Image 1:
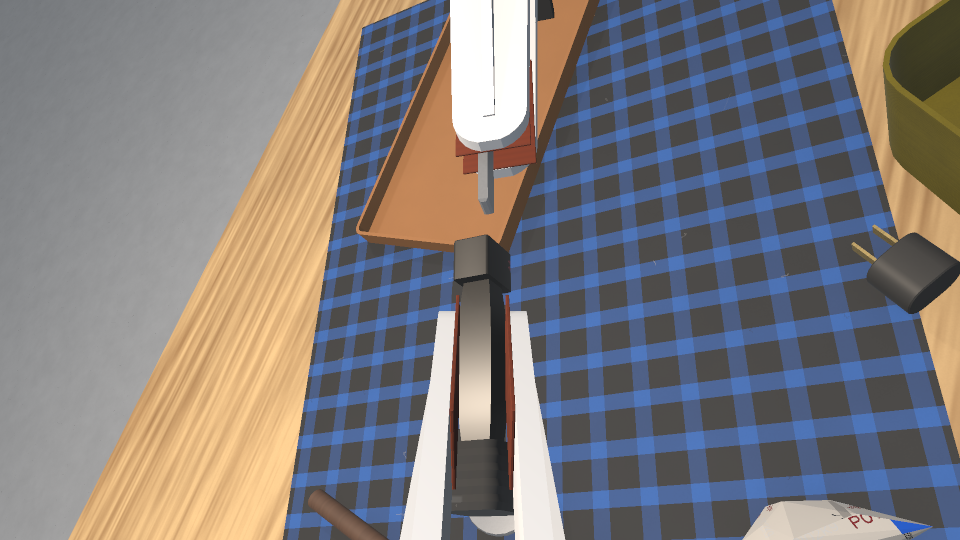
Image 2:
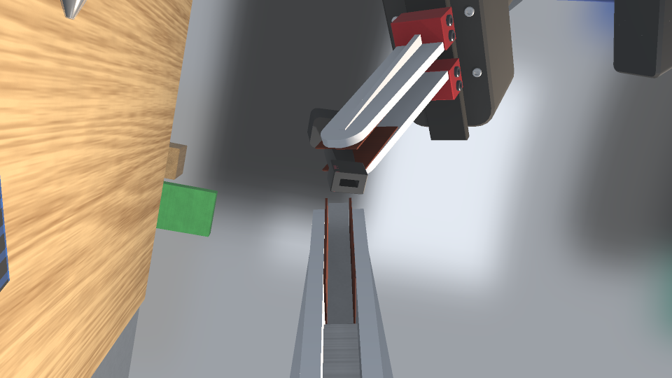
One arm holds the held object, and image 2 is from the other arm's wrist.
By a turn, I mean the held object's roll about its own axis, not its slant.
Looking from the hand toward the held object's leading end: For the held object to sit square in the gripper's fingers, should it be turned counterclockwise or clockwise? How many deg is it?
clockwise, 26 degrees
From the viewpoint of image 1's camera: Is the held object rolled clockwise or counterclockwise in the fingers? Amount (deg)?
counterclockwise, 26 degrees
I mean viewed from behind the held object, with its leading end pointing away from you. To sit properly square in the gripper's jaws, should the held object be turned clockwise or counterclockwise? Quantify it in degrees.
clockwise, 26 degrees
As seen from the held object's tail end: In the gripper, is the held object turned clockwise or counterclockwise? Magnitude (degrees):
counterclockwise, 26 degrees
